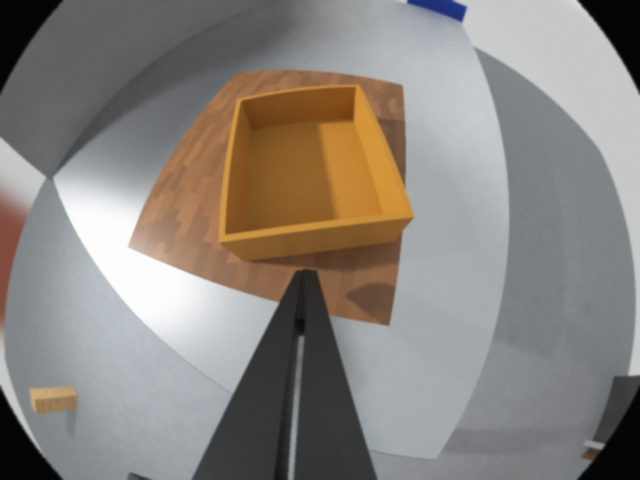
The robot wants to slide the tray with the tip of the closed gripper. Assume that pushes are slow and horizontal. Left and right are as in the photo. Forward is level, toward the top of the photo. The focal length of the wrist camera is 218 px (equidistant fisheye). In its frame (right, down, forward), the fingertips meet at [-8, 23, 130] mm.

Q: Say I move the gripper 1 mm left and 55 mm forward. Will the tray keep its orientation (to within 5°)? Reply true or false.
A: true

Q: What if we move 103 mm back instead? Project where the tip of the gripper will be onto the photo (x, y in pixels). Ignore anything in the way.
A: [307, 436]

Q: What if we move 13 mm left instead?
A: [285, 277]

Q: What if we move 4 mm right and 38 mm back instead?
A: [312, 341]

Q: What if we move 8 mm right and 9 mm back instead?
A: [319, 292]

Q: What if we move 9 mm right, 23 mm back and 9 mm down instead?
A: [322, 316]
